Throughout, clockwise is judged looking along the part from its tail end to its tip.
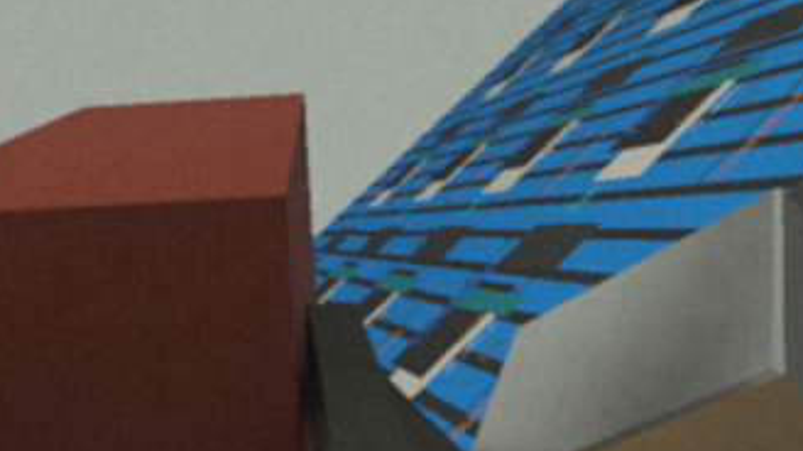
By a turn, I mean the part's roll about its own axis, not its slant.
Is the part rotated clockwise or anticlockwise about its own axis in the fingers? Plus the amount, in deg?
Anticlockwise, 3°
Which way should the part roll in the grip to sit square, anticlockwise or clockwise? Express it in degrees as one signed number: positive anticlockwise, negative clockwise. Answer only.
-3
